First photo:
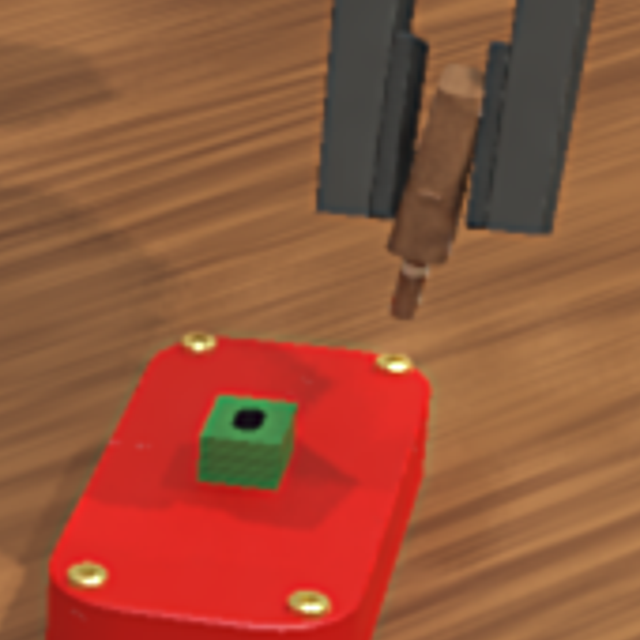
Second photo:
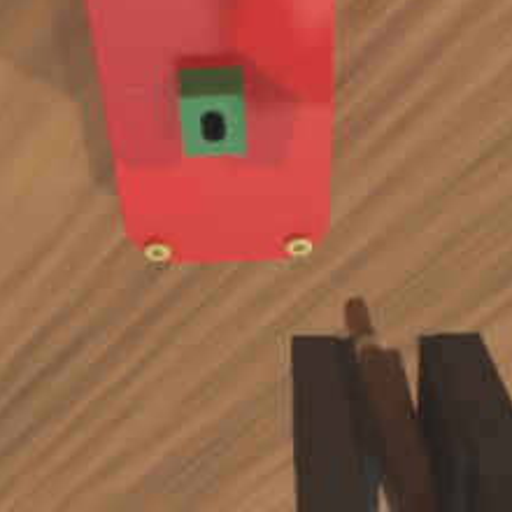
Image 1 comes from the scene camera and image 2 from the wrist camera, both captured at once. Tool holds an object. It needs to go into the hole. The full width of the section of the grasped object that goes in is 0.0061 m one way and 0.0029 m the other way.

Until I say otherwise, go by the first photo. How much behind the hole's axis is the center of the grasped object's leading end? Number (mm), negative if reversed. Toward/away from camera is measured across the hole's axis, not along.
-16.0
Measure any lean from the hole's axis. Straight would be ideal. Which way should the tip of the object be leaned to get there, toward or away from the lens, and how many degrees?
Toward the lens, 7°
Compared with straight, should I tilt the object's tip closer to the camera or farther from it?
Closer to the camera.
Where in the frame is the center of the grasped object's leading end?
(403, 308)
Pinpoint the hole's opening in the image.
(249, 419)
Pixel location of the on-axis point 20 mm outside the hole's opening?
(259, 266)
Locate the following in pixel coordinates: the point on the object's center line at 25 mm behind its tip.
(455, 113)
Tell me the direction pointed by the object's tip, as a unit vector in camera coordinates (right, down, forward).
[-0.10, 0.80, 0.59]
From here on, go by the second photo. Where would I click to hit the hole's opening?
(213, 126)
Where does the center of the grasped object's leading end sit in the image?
(353, 307)
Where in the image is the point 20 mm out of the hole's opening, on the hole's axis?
(215, 237)
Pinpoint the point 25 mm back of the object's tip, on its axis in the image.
(412, 499)
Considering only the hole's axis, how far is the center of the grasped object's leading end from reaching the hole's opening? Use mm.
22.2 mm
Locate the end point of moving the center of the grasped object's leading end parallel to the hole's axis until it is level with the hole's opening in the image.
(335, 181)
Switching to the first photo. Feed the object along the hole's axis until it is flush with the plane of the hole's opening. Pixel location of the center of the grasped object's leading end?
(388, 483)
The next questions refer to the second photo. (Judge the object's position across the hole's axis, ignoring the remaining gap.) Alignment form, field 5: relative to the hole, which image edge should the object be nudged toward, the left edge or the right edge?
Left edge
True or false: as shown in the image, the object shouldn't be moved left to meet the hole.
False
